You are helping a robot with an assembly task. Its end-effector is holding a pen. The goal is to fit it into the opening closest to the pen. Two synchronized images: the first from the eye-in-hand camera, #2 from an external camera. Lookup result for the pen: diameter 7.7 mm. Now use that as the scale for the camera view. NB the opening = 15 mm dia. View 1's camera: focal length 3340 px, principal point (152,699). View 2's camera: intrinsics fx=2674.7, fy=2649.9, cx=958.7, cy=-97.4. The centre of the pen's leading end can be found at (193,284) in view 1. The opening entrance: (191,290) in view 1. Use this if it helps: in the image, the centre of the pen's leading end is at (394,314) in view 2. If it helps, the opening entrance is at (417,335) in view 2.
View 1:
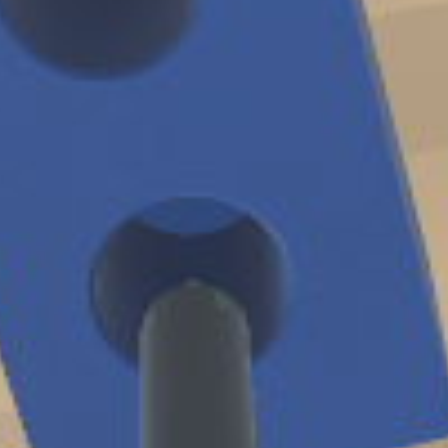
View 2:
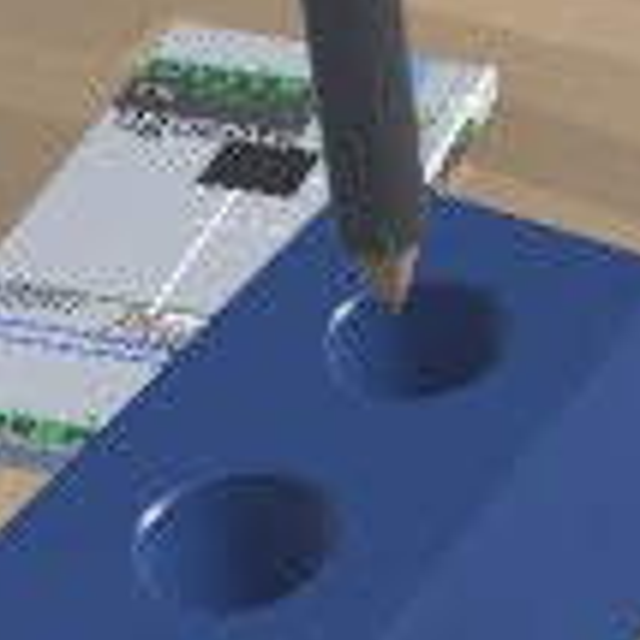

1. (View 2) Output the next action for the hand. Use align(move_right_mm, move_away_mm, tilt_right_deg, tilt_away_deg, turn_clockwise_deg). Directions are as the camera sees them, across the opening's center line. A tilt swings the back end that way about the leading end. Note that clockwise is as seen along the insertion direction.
align(1.7, 1.2, 0, 0, 0)
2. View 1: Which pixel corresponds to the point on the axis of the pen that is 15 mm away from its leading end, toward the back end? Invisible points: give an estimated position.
(195,363)
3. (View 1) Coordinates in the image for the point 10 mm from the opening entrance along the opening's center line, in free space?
(193,341)
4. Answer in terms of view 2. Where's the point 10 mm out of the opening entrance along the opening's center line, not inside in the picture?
(405,246)
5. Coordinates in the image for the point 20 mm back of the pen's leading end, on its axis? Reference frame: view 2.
(369,127)
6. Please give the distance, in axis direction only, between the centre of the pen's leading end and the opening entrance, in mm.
3.8
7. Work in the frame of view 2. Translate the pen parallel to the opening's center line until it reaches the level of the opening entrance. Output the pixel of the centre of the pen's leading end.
(398,347)
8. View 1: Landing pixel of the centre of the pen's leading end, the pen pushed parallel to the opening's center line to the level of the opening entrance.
(192,265)
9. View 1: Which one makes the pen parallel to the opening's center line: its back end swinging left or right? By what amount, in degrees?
0°
